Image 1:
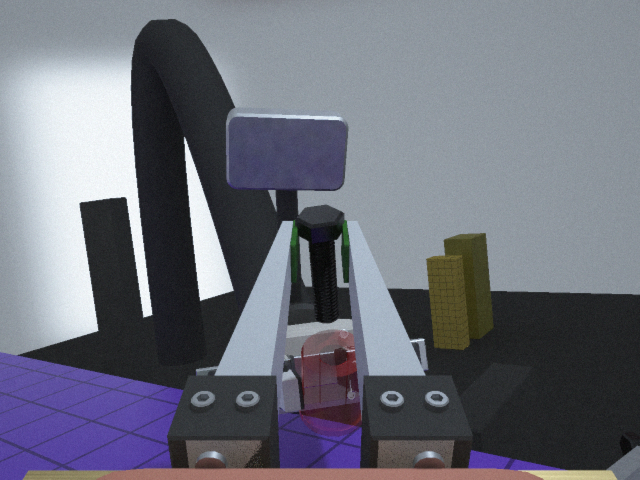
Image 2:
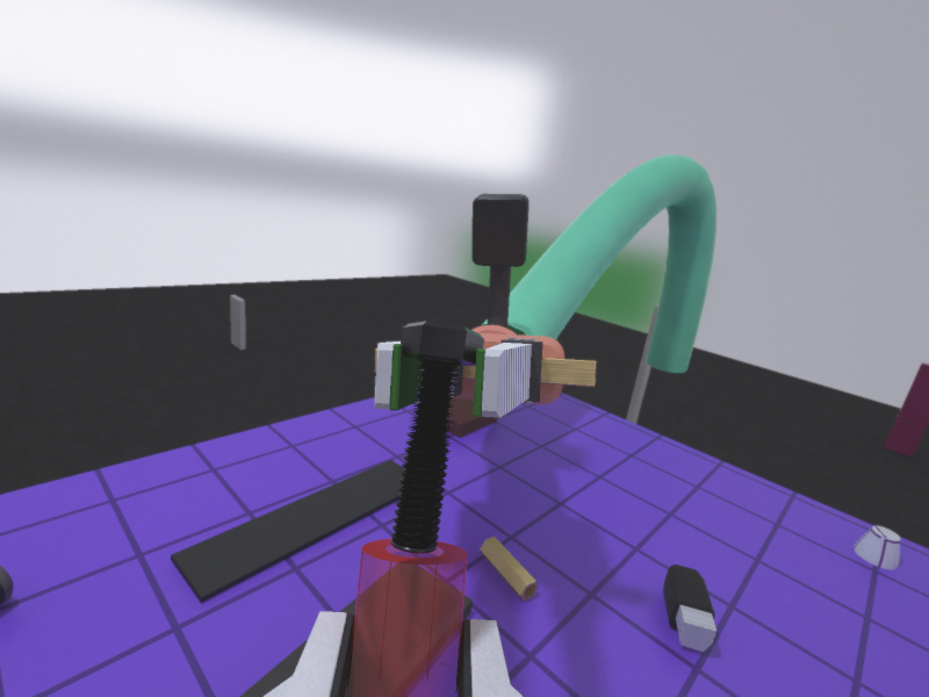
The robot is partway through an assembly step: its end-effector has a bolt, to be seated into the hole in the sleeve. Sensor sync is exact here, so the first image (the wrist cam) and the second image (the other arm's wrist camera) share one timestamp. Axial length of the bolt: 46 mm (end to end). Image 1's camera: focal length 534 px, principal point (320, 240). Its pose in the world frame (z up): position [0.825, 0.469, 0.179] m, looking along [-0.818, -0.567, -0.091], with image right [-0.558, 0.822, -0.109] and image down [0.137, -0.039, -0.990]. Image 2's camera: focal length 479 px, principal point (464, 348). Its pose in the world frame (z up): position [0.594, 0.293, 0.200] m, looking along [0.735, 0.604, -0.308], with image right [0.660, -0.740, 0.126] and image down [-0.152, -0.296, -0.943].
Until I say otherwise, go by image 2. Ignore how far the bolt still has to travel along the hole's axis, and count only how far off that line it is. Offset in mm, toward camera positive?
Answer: 16 mm
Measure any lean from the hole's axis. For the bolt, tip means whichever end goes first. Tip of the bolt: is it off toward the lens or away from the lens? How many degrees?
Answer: Away from the lens, 3°
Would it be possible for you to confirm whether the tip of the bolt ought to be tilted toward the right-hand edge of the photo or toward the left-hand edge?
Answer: It ought to be tilted toward the right-hand edge.
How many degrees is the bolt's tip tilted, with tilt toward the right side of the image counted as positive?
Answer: -3°
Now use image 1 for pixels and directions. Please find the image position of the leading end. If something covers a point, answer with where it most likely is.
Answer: (326, 316)
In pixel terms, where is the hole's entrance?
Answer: (333, 351)
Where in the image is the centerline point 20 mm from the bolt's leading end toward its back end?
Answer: (323, 274)
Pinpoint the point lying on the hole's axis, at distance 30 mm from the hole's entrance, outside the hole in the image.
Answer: (335, 289)
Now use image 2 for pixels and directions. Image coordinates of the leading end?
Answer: (413, 546)
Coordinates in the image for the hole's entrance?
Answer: (415, 550)
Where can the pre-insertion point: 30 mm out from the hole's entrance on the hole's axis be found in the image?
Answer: (426, 422)
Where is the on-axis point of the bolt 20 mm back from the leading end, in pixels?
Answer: (427, 448)
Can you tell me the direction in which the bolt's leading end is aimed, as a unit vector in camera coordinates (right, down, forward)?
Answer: [-0.13, 0.98, -0.12]
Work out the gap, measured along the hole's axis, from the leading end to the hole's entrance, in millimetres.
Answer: 4
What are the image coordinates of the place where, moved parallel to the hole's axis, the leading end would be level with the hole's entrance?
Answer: (411, 568)
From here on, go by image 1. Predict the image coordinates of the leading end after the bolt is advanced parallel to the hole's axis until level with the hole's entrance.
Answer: (326, 324)
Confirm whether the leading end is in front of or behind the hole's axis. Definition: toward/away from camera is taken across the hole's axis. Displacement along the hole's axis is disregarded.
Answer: Behind
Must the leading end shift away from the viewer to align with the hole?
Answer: No
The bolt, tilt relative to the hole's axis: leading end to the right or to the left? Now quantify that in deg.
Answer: 4° right
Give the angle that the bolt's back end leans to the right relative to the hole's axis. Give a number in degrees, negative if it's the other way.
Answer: -4
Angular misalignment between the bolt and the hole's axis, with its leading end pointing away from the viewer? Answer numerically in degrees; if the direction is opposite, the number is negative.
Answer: -3
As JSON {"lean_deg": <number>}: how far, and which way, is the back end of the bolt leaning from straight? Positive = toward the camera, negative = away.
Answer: {"lean_deg": -3}
